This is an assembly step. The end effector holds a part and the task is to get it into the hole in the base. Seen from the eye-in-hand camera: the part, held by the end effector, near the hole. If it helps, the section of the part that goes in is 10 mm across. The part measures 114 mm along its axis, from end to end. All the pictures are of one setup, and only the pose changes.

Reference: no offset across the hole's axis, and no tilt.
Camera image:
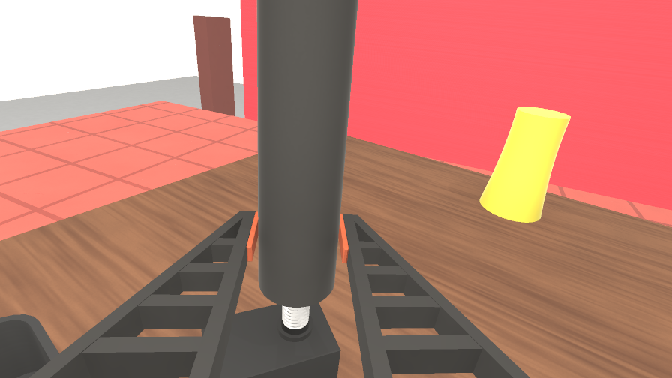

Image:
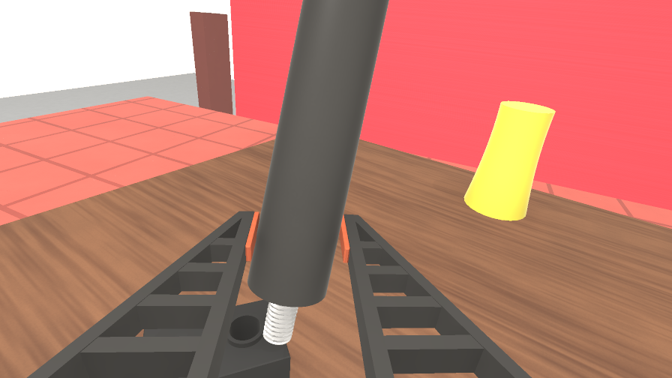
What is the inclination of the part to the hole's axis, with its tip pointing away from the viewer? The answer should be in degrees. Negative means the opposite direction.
-13
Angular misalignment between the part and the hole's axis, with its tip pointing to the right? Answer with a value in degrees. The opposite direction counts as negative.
-11
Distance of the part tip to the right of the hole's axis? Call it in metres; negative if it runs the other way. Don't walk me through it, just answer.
0.011
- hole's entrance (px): [245, 327]

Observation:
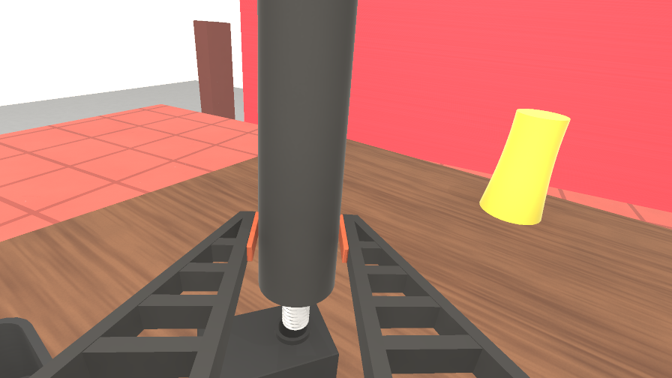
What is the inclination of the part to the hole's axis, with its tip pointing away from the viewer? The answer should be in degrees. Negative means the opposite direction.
0
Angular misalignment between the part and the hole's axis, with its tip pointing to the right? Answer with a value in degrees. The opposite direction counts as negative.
0
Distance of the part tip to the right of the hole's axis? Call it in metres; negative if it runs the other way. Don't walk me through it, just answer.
0.001
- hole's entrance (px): [293, 325]

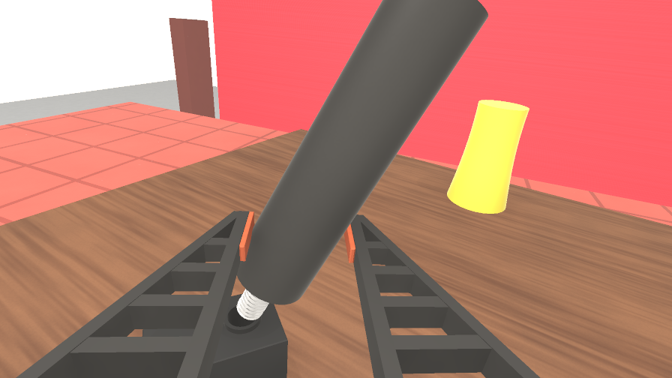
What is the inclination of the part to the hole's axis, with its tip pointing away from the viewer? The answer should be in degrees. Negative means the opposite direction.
8
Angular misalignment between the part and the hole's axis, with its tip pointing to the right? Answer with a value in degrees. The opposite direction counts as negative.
-24
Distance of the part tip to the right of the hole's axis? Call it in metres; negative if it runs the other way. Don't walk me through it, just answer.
0.002
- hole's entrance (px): [242, 315]

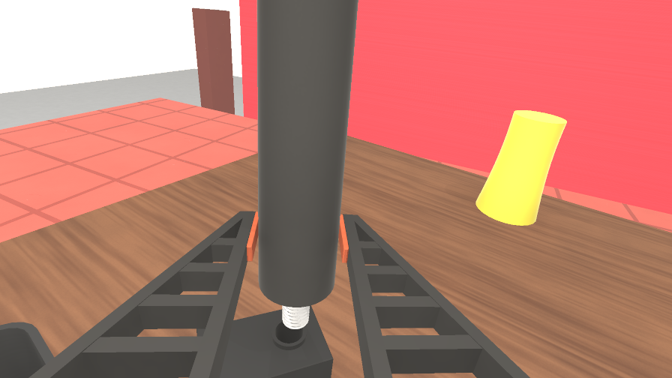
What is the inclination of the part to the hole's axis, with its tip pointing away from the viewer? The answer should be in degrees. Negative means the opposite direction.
-1
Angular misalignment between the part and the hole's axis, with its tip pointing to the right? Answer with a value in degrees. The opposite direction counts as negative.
0
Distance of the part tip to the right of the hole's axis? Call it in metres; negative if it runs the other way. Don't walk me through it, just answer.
0.002
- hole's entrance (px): [289, 331]

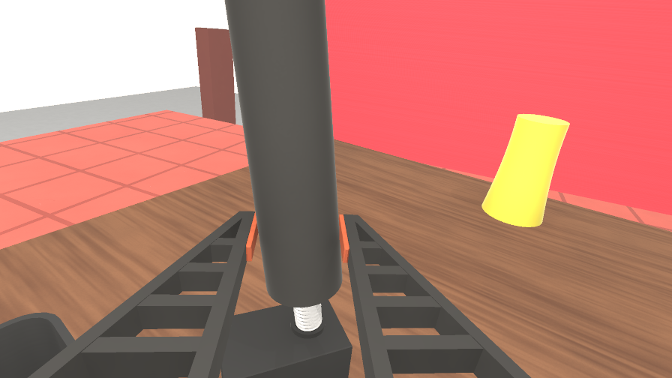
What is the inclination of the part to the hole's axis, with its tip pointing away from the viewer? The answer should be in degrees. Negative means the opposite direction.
0
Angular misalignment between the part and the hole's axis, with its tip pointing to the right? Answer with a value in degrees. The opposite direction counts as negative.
7
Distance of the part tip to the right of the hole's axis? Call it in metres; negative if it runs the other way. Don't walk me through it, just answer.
0.000
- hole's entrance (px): [307, 320]

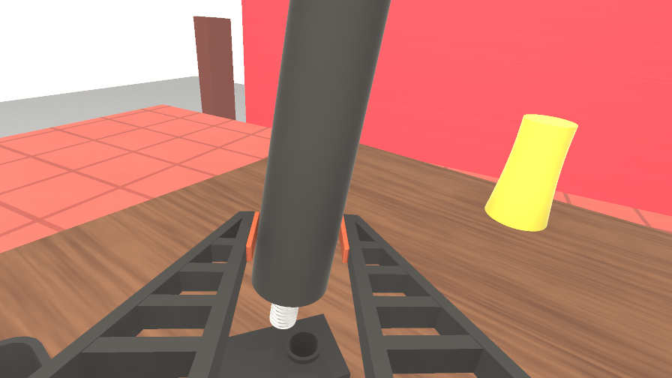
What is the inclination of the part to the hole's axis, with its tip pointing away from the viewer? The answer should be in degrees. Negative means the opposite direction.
0
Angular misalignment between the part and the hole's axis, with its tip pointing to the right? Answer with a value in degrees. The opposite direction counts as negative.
-7
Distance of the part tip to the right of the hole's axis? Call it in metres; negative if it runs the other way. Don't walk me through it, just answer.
-0.008
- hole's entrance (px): [303, 344]

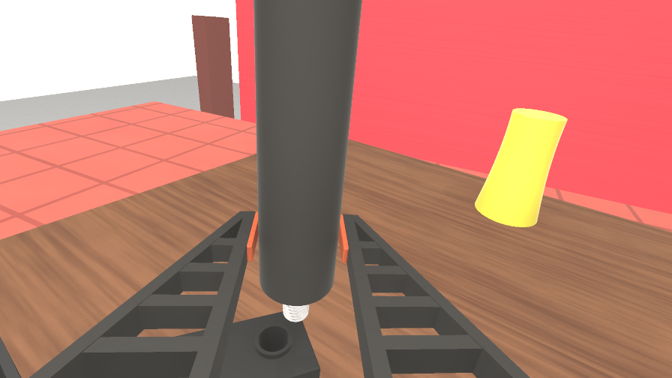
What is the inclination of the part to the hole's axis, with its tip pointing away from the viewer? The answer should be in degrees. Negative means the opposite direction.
6
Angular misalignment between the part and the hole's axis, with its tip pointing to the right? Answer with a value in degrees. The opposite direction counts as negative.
0
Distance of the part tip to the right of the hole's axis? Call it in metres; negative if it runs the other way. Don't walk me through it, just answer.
0.008
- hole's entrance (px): [273, 338]
